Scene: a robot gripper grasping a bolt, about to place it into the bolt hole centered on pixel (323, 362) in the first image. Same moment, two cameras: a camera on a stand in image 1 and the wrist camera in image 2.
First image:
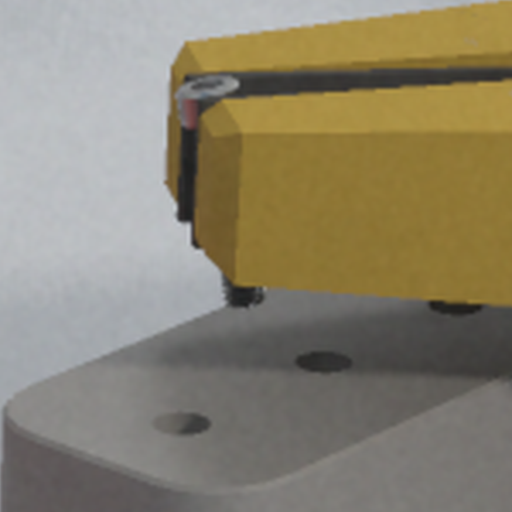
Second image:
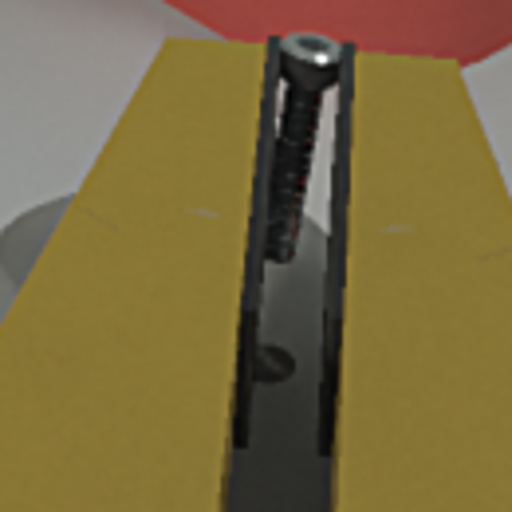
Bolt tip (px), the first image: (245, 303)
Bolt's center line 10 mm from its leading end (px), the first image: (222, 171)
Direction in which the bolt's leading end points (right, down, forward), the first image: [0.15, 0.97, 0.19]
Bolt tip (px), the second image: (275, 254)
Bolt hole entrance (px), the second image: (266, 363)
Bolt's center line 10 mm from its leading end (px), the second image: (297, 128)
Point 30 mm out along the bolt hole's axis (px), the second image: (290, 2)
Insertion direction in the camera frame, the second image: [-0.04, 0.92, 0.39]
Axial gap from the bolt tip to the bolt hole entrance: 4.9 mm
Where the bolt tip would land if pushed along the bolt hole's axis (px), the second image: (271, 309)
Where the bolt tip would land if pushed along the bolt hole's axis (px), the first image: (243, 366)

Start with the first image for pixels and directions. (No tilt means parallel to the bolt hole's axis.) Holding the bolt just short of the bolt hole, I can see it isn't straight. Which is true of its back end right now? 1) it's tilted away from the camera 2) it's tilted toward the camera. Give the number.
1

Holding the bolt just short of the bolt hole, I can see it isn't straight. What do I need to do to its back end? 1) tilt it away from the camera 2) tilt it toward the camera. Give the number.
2

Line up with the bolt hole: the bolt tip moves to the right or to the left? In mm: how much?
Right, 5.9 mm

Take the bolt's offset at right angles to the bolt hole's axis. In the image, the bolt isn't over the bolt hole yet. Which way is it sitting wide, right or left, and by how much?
Left, 5.9 mm

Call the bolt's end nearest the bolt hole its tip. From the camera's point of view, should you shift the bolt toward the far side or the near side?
The far side

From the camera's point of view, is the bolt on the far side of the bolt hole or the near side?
The near side

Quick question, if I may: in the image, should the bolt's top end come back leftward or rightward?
It should come back 11° rightward.
